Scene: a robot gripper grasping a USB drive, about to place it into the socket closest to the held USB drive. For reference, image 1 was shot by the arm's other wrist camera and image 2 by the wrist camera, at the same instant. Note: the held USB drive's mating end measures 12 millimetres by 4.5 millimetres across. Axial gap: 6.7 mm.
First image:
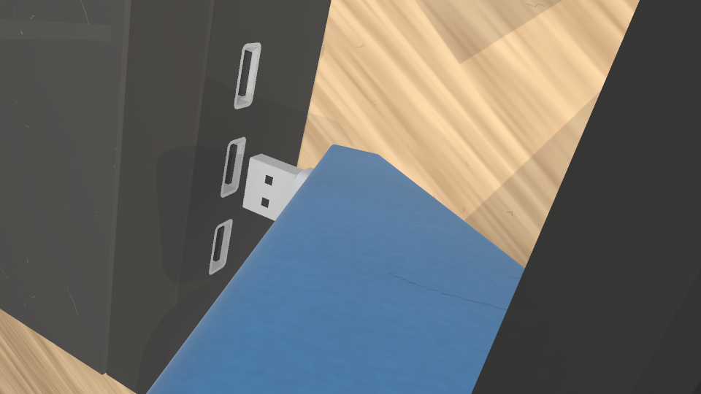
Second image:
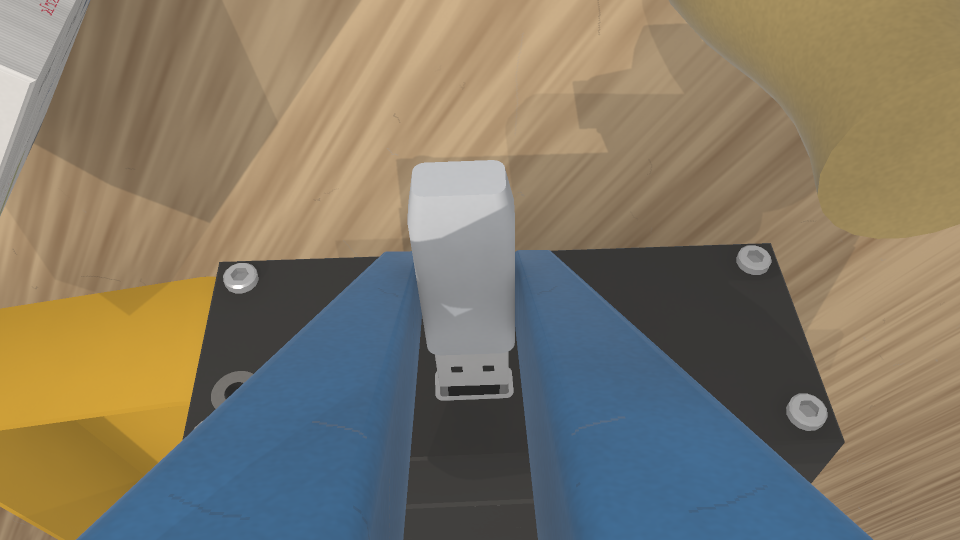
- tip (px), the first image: (251, 180)
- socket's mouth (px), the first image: (233, 167)
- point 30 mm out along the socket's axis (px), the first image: (347, 218)
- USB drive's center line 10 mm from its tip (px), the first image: (289, 195)
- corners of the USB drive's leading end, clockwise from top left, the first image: (249, 157), (261, 153), (253, 201), (241, 207)
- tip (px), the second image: (473, 374)
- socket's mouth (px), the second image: (474, 383)
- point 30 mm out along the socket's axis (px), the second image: (473, 282)
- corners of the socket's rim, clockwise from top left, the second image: (439, 372), (507, 370), (509, 393), (440, 396)
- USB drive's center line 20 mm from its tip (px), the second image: (468, 308)
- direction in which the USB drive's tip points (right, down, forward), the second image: [0.03, 0.62, 0.78]
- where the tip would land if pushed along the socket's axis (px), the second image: (473, 394)
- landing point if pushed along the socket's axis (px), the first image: (227, 169)

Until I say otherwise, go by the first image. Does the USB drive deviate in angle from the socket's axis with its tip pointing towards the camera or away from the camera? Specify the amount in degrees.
away, 1°

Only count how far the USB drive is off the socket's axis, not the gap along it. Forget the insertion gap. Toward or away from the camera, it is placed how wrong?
Too much toward the camera

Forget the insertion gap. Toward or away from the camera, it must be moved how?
Away from the camera

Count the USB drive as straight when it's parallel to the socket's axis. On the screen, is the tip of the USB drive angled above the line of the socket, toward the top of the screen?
No

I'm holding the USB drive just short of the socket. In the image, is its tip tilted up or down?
Down

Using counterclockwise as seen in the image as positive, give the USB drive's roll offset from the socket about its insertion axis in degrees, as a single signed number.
-2

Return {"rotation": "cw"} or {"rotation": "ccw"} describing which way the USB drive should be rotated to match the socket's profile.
{"rotation": "ccw"}

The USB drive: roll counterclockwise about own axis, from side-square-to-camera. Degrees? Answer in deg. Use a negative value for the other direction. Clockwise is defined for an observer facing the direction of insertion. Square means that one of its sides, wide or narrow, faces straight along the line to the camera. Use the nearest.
26

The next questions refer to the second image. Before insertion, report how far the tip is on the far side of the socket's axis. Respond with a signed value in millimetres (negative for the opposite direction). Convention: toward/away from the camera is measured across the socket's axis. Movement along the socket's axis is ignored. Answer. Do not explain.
-2.3

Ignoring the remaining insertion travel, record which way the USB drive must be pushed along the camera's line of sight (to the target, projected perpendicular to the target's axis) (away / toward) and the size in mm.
Away, 2.3 mm
